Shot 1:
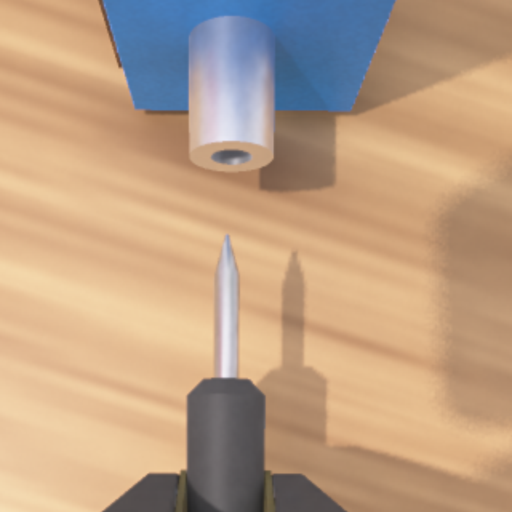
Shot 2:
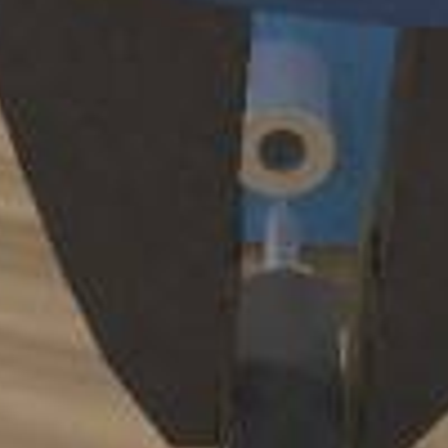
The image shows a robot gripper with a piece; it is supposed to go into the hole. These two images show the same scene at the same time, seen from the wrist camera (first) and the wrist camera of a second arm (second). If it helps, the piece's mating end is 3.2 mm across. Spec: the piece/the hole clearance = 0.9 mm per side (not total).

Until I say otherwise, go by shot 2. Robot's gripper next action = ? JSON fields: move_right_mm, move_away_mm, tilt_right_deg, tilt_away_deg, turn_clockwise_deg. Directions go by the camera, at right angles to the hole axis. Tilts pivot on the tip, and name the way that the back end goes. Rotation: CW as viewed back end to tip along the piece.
{"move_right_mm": 0.4, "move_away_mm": 0.6, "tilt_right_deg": 0, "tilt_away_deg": 0, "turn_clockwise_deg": 0}
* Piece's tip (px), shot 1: (227, 234)
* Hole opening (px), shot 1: (231, 157)
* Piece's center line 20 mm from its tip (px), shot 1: (226, 400)
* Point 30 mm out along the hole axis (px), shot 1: (230, 407)
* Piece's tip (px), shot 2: (279, 197)
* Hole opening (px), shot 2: (282, 151)
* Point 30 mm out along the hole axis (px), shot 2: (289, 330)
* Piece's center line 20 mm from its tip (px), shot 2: (283, 319)
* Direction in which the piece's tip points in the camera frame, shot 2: [0.02, -0.43, 0.90]
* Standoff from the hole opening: 9.1 mm
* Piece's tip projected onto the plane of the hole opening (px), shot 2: (277, 146)
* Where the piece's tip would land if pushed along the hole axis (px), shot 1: (227, 155)
